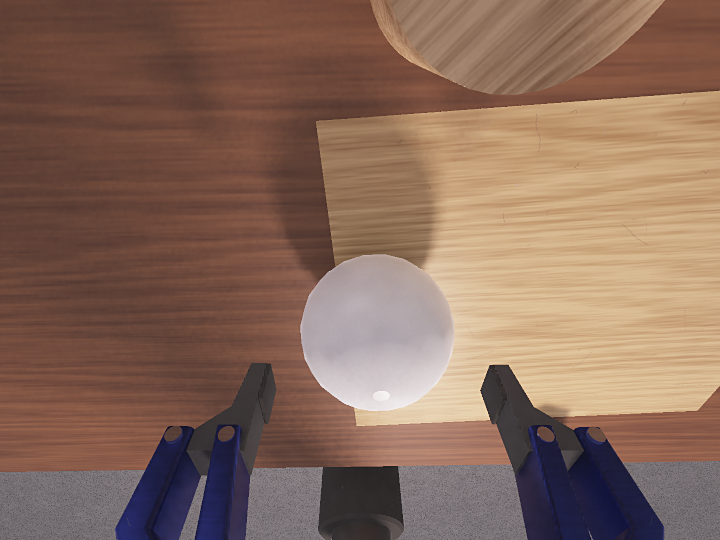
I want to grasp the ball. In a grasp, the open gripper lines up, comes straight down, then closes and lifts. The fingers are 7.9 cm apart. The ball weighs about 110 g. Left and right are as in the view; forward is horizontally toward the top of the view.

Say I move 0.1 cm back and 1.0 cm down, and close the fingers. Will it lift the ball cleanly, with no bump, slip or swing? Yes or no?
No

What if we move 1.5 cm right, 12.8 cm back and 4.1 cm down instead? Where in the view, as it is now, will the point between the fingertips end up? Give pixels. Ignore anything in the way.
(392, 443)

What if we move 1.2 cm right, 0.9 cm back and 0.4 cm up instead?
(410, 399)
